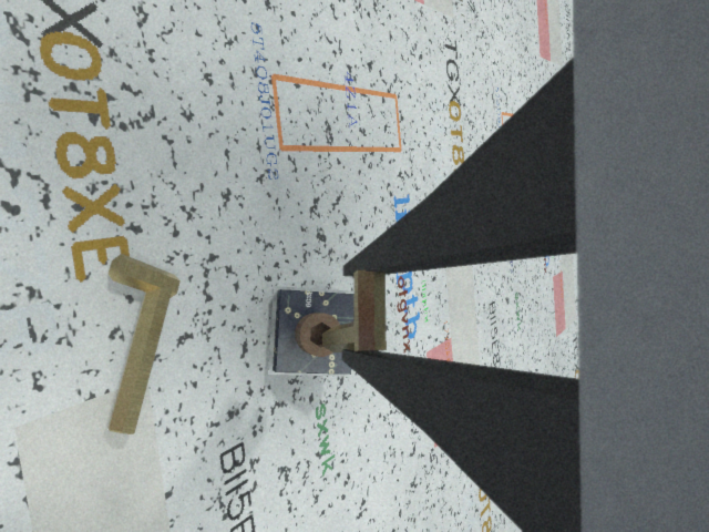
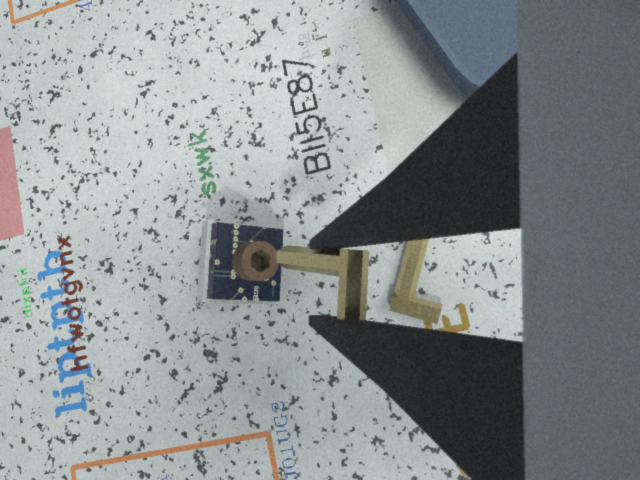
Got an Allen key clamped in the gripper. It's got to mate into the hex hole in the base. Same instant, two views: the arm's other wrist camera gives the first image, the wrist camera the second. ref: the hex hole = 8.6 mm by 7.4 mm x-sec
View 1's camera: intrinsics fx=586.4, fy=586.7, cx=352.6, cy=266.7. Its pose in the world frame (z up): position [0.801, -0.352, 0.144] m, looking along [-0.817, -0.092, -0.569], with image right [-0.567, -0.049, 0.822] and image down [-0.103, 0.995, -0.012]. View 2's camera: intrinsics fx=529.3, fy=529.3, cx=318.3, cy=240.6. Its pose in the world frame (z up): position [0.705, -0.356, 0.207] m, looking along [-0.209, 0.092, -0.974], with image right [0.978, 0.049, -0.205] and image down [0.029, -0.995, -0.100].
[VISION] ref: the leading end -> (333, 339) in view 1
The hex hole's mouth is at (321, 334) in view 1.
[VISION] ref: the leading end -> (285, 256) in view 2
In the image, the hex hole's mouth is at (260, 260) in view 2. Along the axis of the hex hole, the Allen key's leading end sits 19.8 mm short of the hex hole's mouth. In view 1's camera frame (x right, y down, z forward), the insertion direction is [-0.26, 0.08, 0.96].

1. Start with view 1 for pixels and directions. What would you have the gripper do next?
Tilt the Allen key's back end 4° toward the bottom of the picture, pivoting on its leading end. Twist it 2° clockwise, as seen from its back end. Move the Allen key 1 mm to the right and 1 mm toward the top of the picture. Then push it straight in.
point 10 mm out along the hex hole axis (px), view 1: (327, 335)
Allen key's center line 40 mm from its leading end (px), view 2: (350, 263)
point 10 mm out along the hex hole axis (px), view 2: (271, 260)
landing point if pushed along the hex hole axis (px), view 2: (262, 258)
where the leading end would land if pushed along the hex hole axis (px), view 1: (319, 337)
